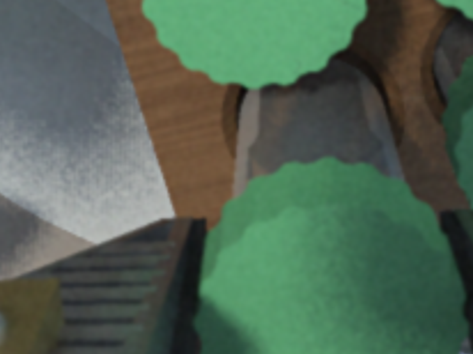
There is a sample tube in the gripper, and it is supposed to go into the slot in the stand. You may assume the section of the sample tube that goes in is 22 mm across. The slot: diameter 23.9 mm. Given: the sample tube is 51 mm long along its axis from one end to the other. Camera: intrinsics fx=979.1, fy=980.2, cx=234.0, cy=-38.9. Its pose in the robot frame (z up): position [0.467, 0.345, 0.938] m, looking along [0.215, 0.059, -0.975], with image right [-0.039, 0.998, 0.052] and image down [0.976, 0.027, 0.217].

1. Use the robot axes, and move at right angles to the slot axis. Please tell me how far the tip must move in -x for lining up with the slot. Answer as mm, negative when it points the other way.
0.0
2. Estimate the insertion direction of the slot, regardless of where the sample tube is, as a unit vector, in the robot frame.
[-0.03, 0.09, -1.00]
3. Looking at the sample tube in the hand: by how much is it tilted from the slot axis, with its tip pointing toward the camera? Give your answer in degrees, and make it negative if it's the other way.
0
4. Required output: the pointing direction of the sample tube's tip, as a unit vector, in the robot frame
[-0.03, 0.09, -1.00]
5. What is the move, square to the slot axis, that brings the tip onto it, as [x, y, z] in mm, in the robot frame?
[0.0, 0.1, 0.0]
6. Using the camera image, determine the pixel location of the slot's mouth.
(312, 119)
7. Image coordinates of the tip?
(312, 122)
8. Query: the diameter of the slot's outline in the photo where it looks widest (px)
157
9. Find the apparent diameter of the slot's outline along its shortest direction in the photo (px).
145
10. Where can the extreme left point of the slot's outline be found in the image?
(235, 125)
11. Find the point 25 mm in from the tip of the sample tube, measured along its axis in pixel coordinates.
(319, 202)
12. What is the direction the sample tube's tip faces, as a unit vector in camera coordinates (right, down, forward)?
[0.04, -0.25, 0.97]
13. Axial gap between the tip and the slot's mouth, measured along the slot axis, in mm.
1.2 mm
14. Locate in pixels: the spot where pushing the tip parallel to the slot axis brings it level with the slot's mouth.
(312, 119)
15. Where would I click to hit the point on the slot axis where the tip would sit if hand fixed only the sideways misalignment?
(313, 122)
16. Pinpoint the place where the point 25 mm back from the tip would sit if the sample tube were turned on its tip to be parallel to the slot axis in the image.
(319, 202)
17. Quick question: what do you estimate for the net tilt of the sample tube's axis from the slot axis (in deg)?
0
